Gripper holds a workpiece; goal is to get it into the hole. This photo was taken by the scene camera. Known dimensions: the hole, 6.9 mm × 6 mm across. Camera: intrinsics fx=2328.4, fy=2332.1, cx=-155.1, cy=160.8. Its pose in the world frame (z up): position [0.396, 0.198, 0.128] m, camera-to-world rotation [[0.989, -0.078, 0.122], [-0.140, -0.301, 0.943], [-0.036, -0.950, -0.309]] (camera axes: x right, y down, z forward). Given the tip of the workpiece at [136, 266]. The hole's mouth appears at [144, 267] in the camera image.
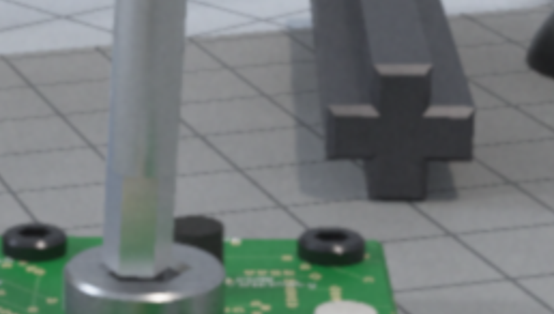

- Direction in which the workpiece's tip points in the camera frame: [0.00, 0.92, 0.39]
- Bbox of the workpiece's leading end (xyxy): [103, 253, 168, 280]

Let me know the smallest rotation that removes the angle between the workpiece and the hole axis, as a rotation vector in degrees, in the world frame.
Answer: [-5, -1, 0]
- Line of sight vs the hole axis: 69°
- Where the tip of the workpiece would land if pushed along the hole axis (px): [136, 270]

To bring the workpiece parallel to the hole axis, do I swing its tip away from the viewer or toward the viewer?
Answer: Toward

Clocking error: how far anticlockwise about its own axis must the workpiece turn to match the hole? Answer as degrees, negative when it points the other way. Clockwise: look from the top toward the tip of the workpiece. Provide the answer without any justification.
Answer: 0

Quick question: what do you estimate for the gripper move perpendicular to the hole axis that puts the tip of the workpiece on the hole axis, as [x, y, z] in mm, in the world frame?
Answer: [0.9, 0.7, 0.0]

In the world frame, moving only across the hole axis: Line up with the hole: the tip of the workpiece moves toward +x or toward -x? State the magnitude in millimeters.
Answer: 0.9 mm +x

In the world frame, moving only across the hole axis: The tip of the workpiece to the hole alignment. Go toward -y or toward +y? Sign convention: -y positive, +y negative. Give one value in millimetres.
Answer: -0.7
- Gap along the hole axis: 0.4 mm

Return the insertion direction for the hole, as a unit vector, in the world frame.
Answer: [0.00, 0.00, -1.00]

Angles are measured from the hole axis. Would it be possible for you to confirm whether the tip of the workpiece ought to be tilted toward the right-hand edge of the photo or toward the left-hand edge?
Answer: It ought to be tilted toward the right-hand edge.
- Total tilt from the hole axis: 6°
